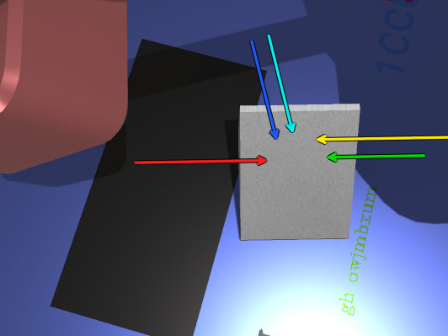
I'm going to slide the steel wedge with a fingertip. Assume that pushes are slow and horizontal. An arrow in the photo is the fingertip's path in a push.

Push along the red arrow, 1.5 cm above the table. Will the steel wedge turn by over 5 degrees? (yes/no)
no
